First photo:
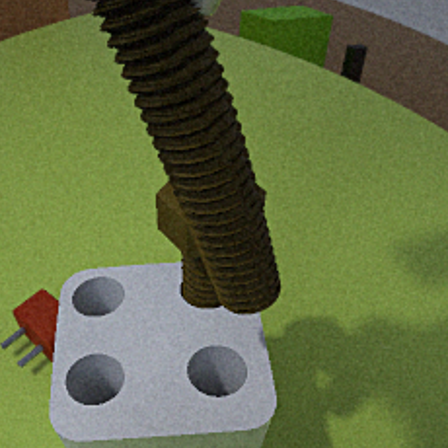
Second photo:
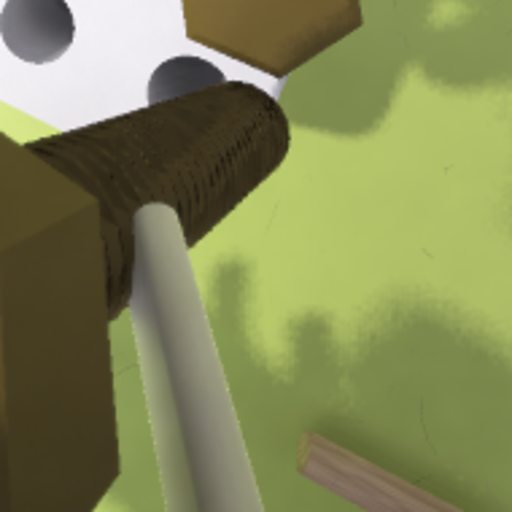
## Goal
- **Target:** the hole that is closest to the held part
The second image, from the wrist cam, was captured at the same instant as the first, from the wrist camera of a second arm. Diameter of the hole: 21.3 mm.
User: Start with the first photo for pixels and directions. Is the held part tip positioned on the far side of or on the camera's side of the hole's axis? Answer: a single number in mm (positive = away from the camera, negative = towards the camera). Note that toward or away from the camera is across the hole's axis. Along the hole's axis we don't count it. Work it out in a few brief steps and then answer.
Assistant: The first photo: tip at [250, 291], hole at [217, 370]
The second photo: tip at [241, 128], hole at [189, 96]
Let g be the gap along the axis, d the offset away from the first photo's camera, and s the offset to the right in the first photo
s ≈ 6.9 mm
In the first photo it looks 25.1 mm out along the axis: 0.53 g + 0.85 d - 0.03 s = 25.1
In the second photo it looks 5.2 mm out along the axis: 0.27 g - 0.8 d + 0.53 s = 5.2
Solving: g = 33.0 mm, d = 9.2 mm
Final answer: 9.2

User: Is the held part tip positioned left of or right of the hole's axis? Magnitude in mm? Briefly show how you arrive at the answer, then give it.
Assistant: Tip at [250, 291], hole at [217, 370]
Gap along the axis ≈ 33.1 mm
Pushed straight in, it lands at [239, 351]
Its miss has a component of 19.3 px right
Scale that way ≈ 2.8 px/mm
Offset = 19.3 / 2.8 = 6.9 mm
Final answer: right, 6.9 mm

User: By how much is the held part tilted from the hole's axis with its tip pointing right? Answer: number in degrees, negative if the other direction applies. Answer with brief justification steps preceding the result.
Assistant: Tip at [250, 291]
50 mm back along its center line: [203, 152]
If it were straight, that would be at [273, 148]
The difference has a component of 68.4 px left
At about 4.47 px/mm, that's 68.4 / 4.47 = 15.3 mm
Its rear end leans asin(15.3 / 50) = 18° that way, so its tip points right
Final answer: 18

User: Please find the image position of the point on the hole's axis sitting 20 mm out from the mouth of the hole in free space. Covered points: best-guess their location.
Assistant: [221, 336]

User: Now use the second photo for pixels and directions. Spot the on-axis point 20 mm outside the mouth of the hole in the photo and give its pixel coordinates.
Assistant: [188, 120]

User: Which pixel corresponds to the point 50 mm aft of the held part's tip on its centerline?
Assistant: [164, 171]

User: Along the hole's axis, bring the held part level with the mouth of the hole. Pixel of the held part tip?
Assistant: [233, 86]
